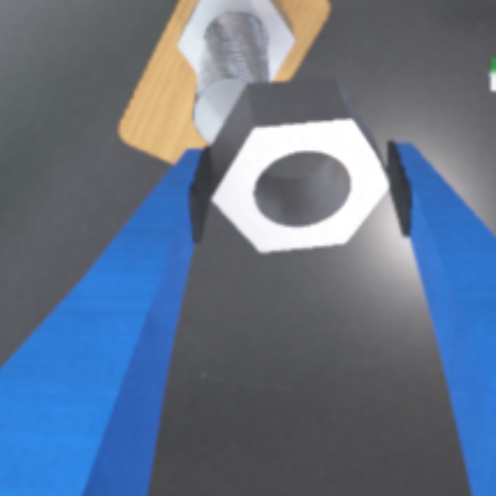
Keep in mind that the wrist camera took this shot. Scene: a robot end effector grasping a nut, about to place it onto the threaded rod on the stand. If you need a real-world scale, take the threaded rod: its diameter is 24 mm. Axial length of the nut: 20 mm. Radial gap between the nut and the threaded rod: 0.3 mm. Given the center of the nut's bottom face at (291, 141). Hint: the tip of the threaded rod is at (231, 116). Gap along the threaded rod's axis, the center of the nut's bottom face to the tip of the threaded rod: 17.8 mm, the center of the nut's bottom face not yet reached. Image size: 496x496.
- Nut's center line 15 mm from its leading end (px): (299, 176)
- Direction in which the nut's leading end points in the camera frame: [-0.16, -0.57, 0.81]
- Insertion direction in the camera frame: [-0.07, -0.45, 0.89]
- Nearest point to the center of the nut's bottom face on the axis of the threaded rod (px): (230, 145)
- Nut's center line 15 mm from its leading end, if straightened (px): (294, 170)
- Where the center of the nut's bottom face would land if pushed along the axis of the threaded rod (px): (287, 113)

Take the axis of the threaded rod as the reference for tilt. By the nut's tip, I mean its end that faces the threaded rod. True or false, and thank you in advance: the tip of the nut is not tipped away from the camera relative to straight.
True

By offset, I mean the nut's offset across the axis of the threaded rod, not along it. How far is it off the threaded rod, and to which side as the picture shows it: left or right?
16.2 mm to the right

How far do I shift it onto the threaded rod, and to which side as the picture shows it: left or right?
16.2 mm to the left

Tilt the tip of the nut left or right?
Right
